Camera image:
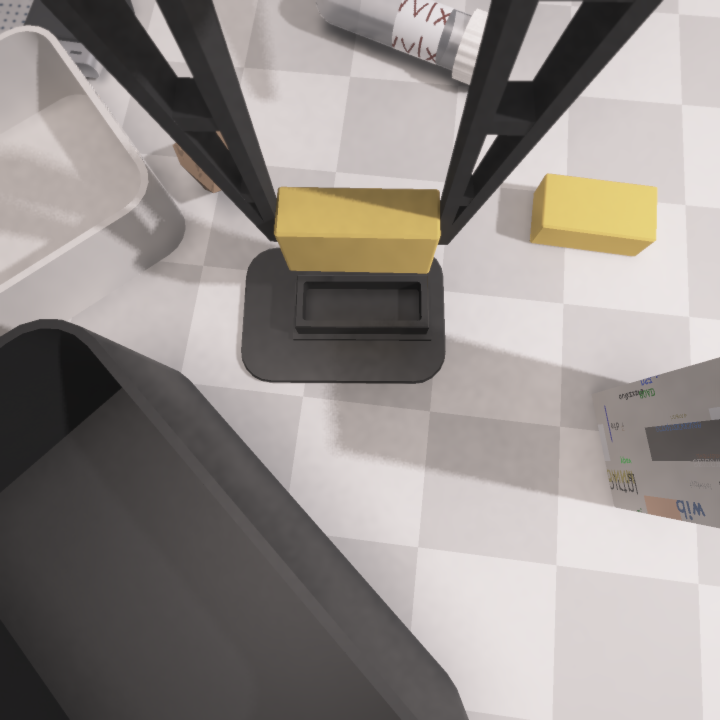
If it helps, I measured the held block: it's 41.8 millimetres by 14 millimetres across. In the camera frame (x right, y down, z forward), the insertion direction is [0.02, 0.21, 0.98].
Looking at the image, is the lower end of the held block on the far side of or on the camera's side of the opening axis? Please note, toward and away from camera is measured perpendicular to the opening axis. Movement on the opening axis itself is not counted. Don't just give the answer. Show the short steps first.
Leading end at (359, 251), opening at (362, 300)
Gap along the axis ≈ 27.8 mm
Pushed straight in, it lands at (361, 285)
Its miss has a component of 15.2 px away from the camera
Scale that way ≈ 2.63 px/mm
Offset = 15.2 / 2.63 = 5.8 mm
Answer: Far side
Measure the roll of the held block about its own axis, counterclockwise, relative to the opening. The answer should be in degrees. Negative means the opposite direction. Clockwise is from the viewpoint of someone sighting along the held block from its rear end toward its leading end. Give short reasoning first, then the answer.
Across its leading end, its midline runs from (292, 250) to (426, 252)
Matched to the opening, that would run from (292, 251) to (426, 251)
So it's rolled about 1° clockwise
Answer: -1
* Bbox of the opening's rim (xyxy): [302, 281, 421, 320]
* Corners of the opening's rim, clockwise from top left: (303, 281), (421, 281), (421, 320), (302, 320)
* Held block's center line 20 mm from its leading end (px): (357, 216)
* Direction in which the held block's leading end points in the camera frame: [0.02, 0.21, 0.98]
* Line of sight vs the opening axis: 20°
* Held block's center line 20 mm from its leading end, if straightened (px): (357, 216)
